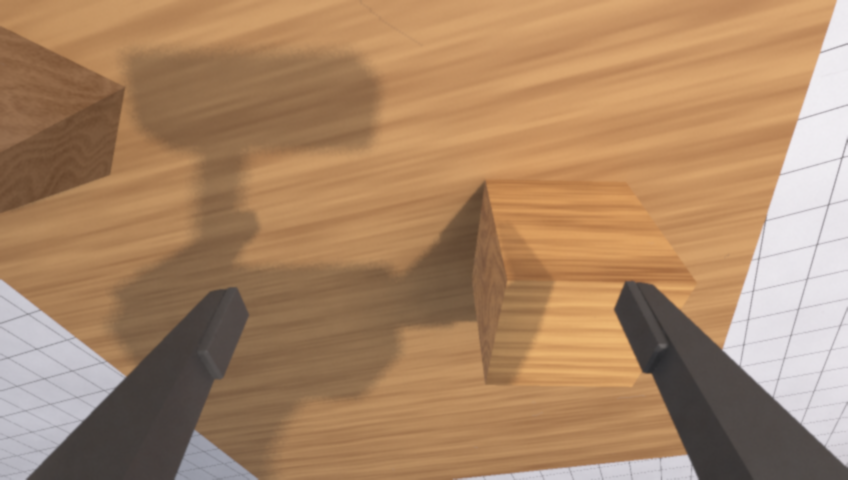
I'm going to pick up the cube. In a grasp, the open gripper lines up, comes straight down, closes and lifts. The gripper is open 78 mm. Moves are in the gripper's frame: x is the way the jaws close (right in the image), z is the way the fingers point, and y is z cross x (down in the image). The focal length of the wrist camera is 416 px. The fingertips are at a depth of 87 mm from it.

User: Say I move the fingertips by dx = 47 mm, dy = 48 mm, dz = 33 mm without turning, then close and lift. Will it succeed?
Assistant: Yes.

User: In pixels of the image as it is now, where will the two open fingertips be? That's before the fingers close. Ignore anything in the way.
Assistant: (454, 319) and (682, 316)
